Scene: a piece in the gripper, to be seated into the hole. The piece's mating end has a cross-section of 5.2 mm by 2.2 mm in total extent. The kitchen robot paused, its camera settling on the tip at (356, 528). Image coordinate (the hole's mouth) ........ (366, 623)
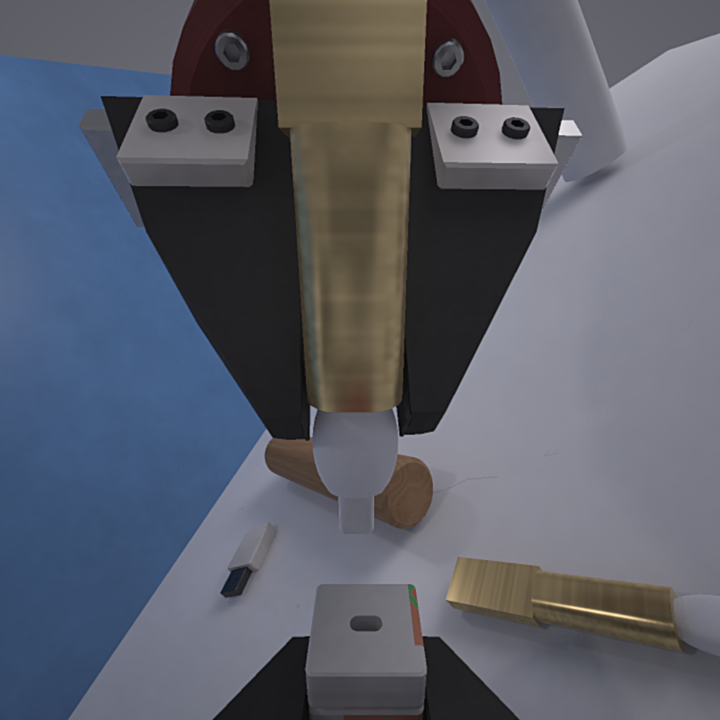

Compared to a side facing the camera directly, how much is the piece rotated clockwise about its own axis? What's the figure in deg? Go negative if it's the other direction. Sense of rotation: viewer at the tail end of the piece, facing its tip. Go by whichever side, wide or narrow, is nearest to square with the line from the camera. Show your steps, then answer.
Across its tip, its midline runs from (339, 528) to (373, 528)
Square to the camera, that would run from (339, 529) to (373, 528)
So it's rolled about 2° clockwise
Answer: 2

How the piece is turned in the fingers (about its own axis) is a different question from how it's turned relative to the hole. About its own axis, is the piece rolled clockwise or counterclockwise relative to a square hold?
clockwise

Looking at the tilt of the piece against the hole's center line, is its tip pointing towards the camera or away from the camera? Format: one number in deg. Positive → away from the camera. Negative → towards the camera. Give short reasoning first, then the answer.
If it were straight, the piece would be seen about 46° from end-on
It's seen about 46° from end-on
Its tail end leans 46 - 46 = 0°
Answer: 0

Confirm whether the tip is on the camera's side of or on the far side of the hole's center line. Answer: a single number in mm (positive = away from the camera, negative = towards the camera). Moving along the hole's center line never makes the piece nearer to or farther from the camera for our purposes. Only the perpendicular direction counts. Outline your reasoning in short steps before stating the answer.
Tip at (356, 528), hole at (366, 623)
Gap along the axis ≈ 24.2 mm
Pushed straight in, it lands at (357, 638)
Its miss has a component of 14.6 px towards the camera
Scale that way ≈ 5.67 px/mm
Offset = 14.6 / 5.67 = 2.6 mm
Answer: -2.6

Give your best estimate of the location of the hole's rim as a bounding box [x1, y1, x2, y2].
[349, 615, 382, 631]

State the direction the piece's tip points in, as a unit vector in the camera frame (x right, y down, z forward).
[0.00, 0.93, 0.36]

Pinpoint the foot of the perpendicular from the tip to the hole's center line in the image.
(366, 516)

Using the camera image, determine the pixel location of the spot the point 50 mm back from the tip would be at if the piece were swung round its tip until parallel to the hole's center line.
(352, 159)
